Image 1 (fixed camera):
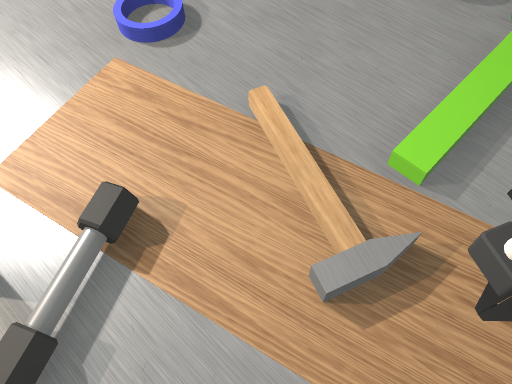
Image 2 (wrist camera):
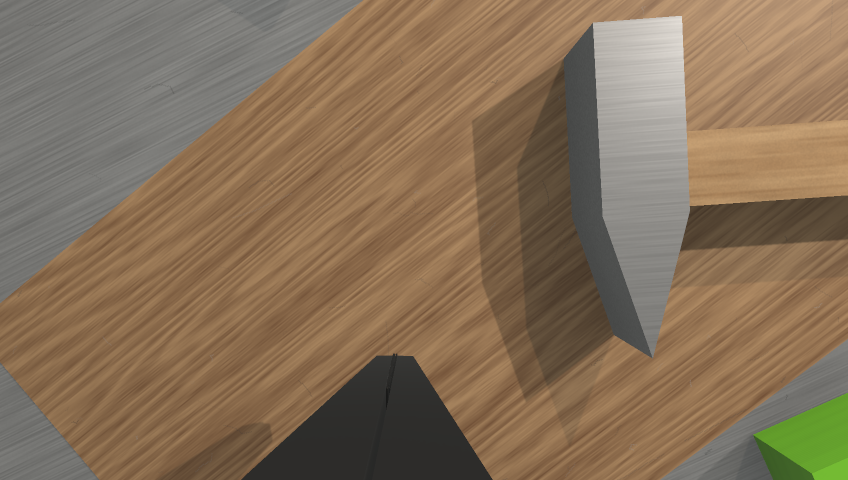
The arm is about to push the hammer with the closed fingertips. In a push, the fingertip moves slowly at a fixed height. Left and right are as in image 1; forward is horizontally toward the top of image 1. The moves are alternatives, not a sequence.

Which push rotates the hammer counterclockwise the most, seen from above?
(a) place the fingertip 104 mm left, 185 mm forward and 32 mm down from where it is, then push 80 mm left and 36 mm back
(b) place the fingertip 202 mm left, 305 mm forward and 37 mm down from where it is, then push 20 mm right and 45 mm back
(a)

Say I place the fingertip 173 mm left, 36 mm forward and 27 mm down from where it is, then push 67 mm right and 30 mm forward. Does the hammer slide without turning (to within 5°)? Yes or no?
Yes

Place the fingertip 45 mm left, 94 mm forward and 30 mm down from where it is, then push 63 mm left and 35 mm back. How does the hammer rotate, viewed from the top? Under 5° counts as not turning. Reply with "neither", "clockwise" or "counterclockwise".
neither

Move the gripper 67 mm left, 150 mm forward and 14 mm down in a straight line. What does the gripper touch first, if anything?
Nothing

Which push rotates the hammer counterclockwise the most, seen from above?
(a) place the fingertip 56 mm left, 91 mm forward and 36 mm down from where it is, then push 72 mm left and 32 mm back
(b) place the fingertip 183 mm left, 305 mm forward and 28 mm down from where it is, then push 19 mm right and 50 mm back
(a)

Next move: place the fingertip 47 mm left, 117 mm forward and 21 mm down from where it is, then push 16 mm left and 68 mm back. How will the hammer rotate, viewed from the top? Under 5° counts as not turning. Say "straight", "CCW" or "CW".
CW

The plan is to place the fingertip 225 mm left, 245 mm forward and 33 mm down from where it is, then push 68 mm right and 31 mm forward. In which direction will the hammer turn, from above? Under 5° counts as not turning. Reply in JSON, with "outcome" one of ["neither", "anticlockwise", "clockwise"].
{"outcome": "clockwise"}

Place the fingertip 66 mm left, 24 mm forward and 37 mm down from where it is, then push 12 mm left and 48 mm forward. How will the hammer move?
It slides, and turns counterclockwise by about 20° (seen from above).

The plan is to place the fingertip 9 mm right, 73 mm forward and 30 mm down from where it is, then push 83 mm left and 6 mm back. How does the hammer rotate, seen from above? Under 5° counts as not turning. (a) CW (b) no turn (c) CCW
c

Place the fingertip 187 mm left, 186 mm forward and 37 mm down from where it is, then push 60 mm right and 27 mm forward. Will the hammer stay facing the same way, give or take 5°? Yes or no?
No
